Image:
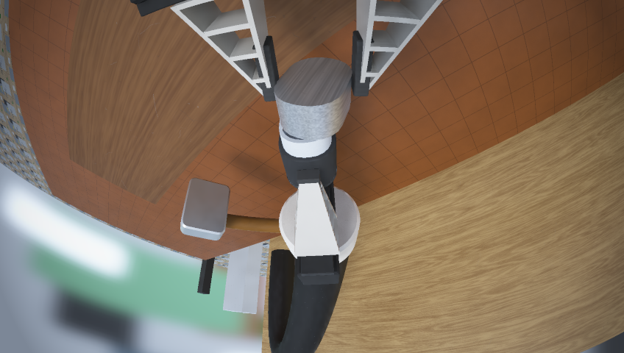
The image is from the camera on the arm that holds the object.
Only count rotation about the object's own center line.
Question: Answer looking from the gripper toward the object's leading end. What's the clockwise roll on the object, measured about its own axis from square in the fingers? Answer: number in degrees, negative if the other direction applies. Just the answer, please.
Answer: 22
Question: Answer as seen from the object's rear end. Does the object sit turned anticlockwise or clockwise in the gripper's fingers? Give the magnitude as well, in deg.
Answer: 22 deg clockwise
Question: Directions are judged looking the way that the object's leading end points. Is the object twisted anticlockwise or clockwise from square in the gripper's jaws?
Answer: Clockwise
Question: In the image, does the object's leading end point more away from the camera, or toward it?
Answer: Away
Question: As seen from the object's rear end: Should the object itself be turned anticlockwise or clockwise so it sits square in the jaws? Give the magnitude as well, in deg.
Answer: 22 deg anticlockwise
